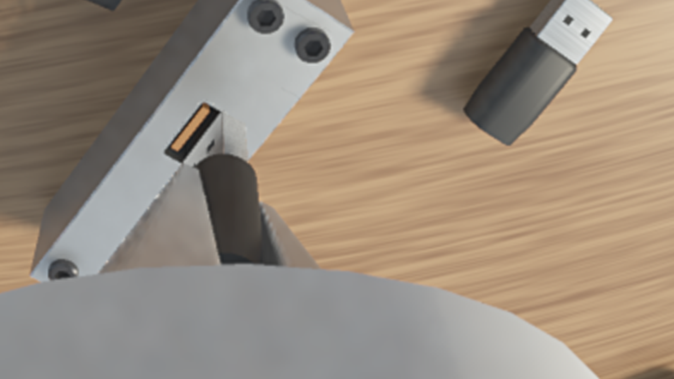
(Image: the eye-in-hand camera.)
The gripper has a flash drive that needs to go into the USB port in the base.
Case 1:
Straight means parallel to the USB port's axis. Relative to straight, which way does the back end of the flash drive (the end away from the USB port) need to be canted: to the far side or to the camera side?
Camera side

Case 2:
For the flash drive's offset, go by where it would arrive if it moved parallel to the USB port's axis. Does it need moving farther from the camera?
Yes.

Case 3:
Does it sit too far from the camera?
No.

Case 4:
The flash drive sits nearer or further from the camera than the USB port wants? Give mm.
Nearer, 4 mm.

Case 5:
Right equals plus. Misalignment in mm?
3 mm

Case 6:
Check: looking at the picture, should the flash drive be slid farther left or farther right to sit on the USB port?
Farther left

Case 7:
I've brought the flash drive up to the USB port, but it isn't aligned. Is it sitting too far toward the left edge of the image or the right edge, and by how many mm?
The right edge, 3 mm
